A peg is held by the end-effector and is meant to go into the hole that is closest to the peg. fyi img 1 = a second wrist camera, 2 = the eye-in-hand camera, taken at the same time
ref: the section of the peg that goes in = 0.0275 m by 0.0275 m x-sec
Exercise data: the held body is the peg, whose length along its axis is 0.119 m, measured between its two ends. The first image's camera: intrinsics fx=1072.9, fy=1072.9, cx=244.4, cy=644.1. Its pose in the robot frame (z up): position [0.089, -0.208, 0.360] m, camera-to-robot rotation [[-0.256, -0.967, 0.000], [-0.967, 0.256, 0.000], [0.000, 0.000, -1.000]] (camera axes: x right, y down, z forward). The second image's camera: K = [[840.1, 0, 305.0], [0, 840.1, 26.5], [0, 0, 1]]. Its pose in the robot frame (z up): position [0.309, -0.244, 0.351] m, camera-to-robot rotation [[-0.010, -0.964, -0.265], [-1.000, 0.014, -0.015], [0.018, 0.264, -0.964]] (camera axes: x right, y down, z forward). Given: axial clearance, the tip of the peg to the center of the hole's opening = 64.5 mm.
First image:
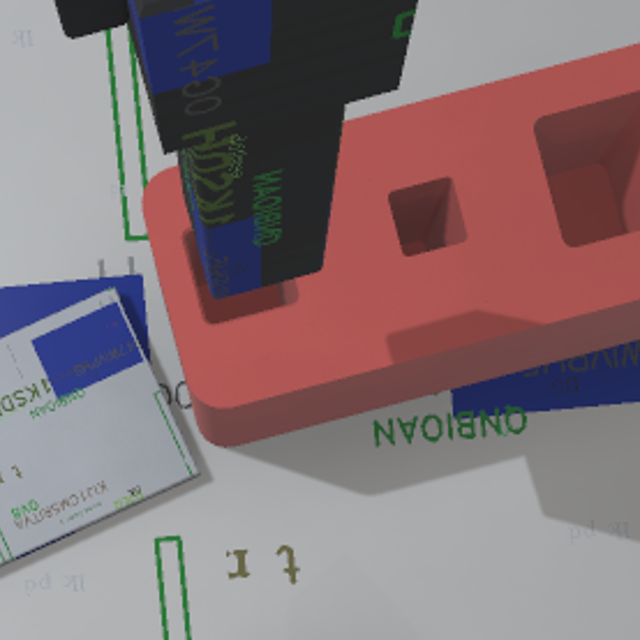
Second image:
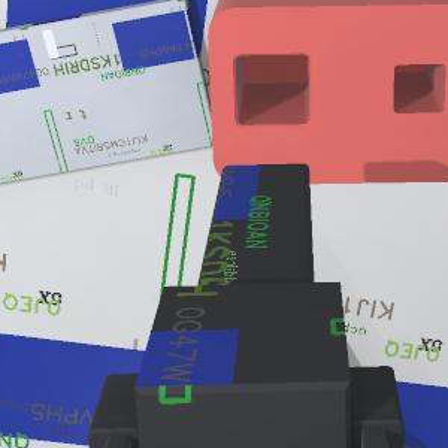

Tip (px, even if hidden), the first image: [253, 232]
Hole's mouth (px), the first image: [242, 266]
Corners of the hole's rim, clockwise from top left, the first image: [182, 231], [276, 206], [301, 300], [207, 325]
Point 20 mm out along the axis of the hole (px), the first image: [241, 240]
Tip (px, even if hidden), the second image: [267, 203]
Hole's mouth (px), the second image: [273, 91]
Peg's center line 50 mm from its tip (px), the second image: [261, 284]
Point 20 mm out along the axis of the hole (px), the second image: [272, 109]
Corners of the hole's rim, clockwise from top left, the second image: [235, 56], [309, 55], [310, 125], [237, 126]
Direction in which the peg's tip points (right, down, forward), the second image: [-0.01, -0.22, 0.98]
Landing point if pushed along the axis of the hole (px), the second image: [271, 127]
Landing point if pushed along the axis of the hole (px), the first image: [251, 315]
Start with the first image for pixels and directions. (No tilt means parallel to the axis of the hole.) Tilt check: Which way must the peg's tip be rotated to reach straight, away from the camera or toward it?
The tip must be rotated 2° away from the camera.
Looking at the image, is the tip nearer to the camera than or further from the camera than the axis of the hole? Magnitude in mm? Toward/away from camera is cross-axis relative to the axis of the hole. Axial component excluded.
Nearer, 15 mm
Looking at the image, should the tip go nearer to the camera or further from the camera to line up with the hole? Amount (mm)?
Further, 15 mm
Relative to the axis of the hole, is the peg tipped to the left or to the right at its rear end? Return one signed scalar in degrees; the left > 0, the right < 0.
+1
